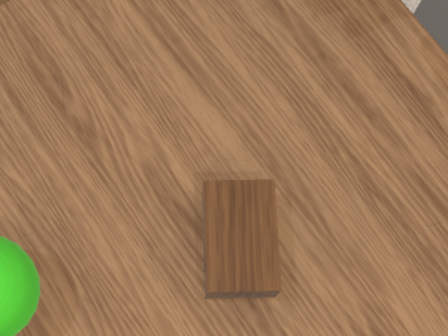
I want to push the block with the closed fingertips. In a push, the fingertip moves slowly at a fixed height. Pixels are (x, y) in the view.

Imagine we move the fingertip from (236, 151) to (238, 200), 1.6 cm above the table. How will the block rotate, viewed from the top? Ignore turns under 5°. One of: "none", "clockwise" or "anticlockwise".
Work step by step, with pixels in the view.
In the view, it goes mostly down.
The center of mass is at (239, 240).
The push's line passes through the center of mass.
Pushing down, through the center of mass, slides it with almost no turn.
Answer: none
